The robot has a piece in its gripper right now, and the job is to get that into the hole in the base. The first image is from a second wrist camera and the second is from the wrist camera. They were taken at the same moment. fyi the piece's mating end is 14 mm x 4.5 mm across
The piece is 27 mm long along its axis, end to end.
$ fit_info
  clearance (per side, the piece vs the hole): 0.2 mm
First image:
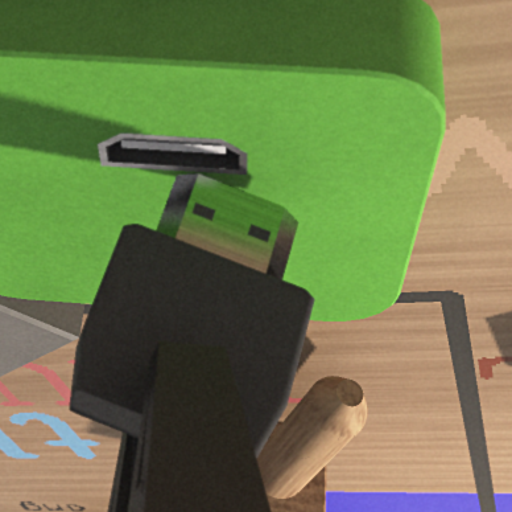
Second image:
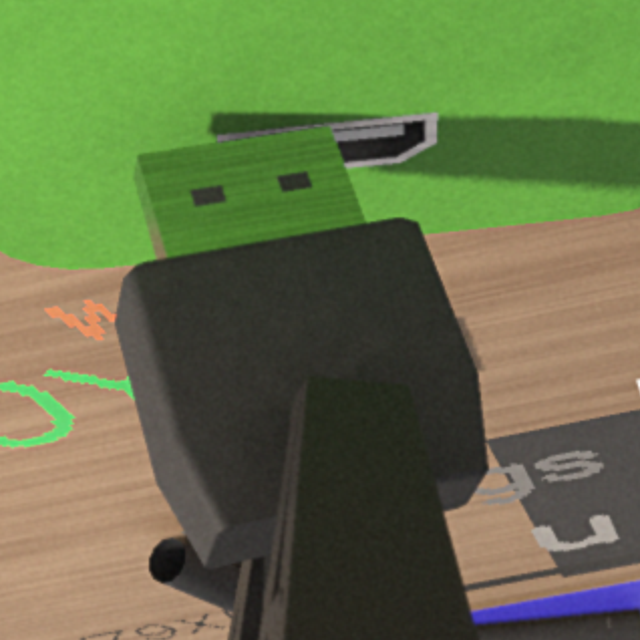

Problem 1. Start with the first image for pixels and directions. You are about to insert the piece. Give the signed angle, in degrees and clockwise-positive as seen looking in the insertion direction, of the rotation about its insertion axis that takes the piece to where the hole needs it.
-13.8°
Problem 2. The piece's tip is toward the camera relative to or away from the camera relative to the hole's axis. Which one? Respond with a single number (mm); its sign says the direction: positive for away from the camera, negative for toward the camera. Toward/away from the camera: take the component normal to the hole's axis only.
3.8
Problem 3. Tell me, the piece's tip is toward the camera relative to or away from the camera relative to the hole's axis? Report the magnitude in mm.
away, 3.8 mm
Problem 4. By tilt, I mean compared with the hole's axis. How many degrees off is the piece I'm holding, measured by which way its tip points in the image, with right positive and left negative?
12.0°
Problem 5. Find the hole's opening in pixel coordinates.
x=172, y=153
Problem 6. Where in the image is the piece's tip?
x=237, y=198
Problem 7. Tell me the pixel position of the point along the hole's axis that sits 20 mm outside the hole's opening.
x=152, y=327
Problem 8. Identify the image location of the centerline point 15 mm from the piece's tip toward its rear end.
x=196, y=321
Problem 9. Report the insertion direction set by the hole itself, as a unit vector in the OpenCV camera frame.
[0.10, -0.79, 0.61]
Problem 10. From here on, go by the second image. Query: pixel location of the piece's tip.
x=229, y=155
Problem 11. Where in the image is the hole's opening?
x=328, y=146
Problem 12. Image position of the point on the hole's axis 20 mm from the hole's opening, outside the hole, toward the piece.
x=358, y=404
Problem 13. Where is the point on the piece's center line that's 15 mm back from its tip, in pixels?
x=291, y=344
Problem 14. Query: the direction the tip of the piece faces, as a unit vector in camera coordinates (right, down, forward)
[-0.30, -0.76, 0.57]
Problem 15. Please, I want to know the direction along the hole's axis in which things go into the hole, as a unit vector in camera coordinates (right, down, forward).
[-0.10, -0.79, 0.60]
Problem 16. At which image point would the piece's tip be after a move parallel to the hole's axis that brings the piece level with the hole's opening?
x=227, y=125
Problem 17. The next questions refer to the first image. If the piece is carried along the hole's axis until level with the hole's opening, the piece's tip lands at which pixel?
x=238, y=179
